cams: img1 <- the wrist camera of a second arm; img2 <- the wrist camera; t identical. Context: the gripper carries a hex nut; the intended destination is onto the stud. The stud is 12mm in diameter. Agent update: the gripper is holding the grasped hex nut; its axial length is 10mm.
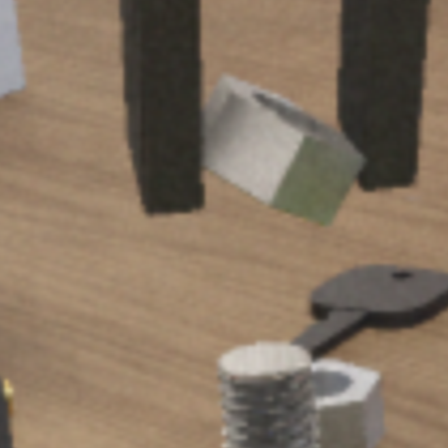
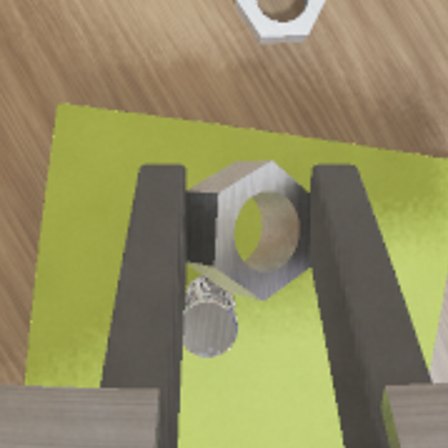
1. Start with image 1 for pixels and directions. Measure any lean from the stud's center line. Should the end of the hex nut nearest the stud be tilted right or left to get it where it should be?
right
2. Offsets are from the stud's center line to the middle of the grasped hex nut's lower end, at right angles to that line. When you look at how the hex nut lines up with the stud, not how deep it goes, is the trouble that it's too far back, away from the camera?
Yes
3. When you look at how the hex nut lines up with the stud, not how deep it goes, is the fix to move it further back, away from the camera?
No
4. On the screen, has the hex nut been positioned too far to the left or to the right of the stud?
It has been positioned too far to the right.
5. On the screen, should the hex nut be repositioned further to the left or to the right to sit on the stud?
It should be repositioned further to the left.
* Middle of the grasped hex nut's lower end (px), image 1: (257, 185)
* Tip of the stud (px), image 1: (263, 358)
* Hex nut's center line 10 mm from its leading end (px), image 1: (293, 117)
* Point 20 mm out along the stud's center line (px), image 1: (248, 202)
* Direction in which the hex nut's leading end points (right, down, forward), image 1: [-0.49, 0.85, 0.20]
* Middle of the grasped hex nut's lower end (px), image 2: (231, 227)
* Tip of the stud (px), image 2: (207, 329)
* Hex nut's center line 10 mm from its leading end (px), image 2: (267, 231)
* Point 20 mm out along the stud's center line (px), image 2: (205, 355)
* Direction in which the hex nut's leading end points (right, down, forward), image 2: [-0.54, -0.03, 0.84]
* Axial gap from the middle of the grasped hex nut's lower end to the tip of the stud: 15.8 mm
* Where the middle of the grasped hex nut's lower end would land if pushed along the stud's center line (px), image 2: (230, 220)
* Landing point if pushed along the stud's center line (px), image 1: (268, 301)
